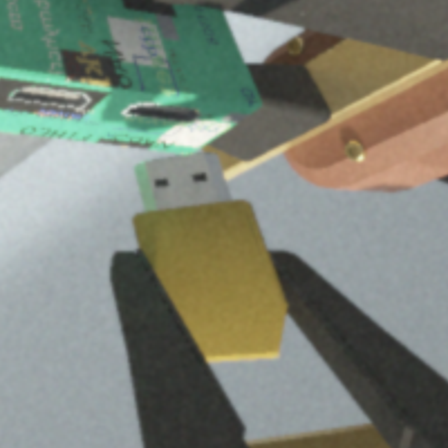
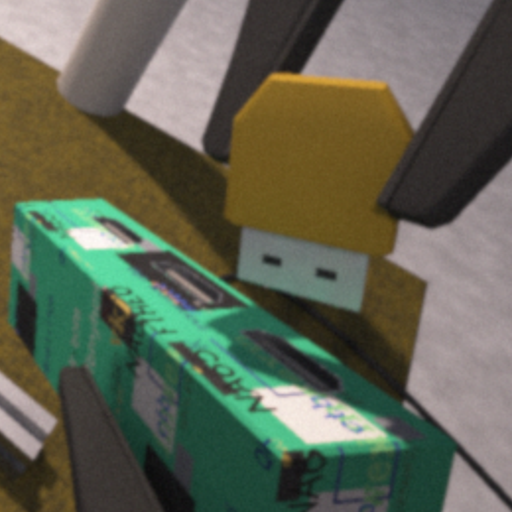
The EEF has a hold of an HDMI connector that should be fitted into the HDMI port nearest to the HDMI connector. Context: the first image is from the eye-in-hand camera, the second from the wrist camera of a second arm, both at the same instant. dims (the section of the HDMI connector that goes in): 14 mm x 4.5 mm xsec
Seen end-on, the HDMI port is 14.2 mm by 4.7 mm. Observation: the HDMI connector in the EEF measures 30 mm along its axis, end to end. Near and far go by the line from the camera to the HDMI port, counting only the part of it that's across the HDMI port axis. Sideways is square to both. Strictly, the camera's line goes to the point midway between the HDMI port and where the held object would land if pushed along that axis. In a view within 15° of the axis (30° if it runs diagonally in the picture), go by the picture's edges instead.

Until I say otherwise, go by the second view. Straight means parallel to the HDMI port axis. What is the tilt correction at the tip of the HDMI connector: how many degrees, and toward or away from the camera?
2° toward the camera
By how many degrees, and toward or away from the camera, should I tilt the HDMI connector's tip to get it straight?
2 degrees, toward the camera.
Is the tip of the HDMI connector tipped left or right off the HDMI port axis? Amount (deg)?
Right, 1°
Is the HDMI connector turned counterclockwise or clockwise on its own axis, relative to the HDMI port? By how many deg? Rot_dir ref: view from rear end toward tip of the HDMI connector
Counterclockwise, 40°
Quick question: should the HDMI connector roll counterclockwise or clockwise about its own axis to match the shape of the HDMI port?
Clockwise
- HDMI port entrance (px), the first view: [164, 112]
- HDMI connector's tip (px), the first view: [174, 160]
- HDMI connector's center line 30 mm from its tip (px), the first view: [233, 355]
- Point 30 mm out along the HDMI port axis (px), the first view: [219, 285]
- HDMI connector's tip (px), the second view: [297, 288]
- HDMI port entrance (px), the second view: [293, 358]
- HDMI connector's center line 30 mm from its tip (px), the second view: [325, 82]
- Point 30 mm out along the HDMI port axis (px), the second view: [324, 156]
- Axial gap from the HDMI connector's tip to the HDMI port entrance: 9.8 mm
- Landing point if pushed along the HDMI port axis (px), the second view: [288, 350]
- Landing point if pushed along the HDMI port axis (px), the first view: [158, 109]
